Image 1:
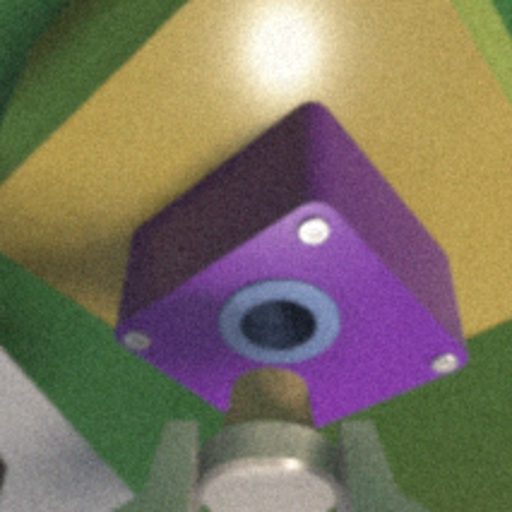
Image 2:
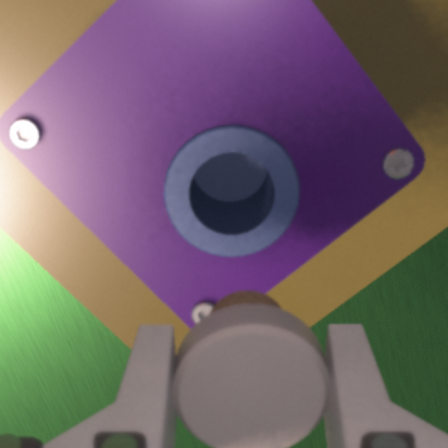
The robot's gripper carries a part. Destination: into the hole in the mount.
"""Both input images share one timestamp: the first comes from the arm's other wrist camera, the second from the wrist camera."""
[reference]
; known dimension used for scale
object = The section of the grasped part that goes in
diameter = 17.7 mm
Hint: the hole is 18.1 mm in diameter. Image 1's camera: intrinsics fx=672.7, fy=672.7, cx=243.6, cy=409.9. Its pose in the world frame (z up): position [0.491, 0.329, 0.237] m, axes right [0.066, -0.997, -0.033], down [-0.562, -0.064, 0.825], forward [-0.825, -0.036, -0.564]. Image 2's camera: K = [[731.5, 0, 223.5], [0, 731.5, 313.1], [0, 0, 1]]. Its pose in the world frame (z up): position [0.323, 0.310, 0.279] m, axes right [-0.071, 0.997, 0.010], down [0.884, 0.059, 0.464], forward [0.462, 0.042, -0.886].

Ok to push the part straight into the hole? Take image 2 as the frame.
No. Shift the part 1.1 mm left and 15.2 mm to the near side. Then push it straight in.

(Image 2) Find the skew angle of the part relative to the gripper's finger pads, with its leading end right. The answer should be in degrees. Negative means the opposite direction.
-1.4

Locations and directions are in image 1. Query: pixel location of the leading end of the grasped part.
x=269, y=390

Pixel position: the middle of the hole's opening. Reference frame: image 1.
x=278, y=326

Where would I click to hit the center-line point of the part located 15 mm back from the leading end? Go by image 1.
x=268, y=458

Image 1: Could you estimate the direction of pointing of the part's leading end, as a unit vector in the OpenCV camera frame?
[0.03, -0.82, 0.56]

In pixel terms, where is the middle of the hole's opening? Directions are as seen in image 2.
x=231, y=194

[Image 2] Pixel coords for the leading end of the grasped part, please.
x=246, y=325

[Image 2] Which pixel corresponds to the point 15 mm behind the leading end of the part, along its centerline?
x=249, y=369

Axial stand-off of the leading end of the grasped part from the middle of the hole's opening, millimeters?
29.7 mm

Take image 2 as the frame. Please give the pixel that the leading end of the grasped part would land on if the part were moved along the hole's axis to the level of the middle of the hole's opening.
x=241, y=260

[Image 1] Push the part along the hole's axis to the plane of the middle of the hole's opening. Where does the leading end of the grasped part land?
x=271, y=279

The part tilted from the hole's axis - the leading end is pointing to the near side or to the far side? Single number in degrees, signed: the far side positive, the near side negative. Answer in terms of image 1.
0.0
